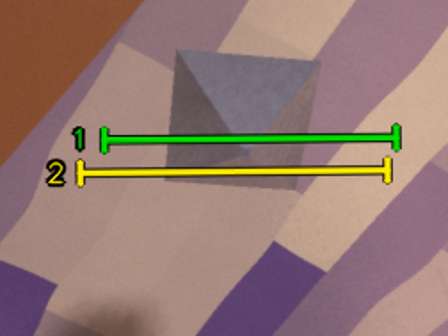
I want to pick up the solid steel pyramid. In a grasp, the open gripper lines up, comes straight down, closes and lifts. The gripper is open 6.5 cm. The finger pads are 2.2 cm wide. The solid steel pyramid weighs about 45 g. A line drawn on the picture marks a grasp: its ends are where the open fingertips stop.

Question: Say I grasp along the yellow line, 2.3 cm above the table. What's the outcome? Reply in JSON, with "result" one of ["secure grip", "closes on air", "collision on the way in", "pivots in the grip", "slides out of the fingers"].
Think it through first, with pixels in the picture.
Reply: Open fingertips: (80, 173) and (387, 170)
Way in: clear.
Between the pads: nothing. They close 0.8 cm short of it.
Answer: {"result": "closes on air"}
